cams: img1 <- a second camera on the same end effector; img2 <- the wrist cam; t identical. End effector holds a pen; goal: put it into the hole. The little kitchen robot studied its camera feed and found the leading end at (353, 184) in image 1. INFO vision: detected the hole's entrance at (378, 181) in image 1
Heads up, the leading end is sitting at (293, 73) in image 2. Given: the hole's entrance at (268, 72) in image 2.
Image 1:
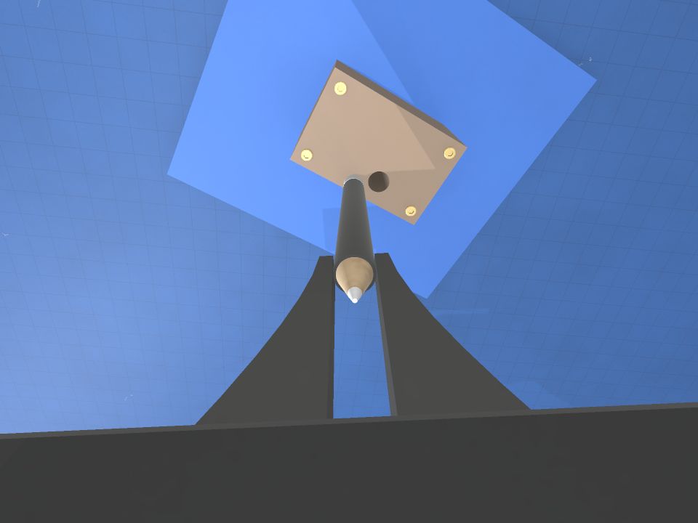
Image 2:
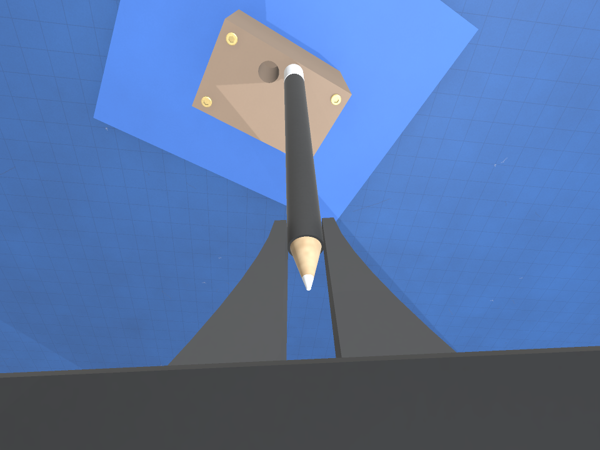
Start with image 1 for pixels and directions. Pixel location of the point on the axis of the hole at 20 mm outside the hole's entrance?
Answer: (382, 197)
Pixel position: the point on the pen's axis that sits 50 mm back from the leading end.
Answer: (353, 210)
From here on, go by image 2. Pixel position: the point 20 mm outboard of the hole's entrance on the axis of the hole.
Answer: (266, 83)
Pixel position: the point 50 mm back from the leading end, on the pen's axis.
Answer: (297, 129)
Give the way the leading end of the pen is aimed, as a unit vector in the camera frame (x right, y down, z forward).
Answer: [-0.04, -0.70, 0.72]
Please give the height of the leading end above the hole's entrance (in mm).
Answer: 3 mm
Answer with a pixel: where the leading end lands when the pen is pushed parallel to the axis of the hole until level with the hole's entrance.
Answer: (293, 71)
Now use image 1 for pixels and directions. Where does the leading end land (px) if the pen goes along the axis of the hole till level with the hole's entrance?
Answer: (353, 182)
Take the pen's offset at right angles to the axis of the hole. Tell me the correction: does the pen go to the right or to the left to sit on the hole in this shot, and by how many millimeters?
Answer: To the right, 11 millimeters
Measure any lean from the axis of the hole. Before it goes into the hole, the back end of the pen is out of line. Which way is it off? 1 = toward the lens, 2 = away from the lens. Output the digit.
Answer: 1
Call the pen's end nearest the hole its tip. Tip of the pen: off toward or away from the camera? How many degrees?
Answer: Away, 9°
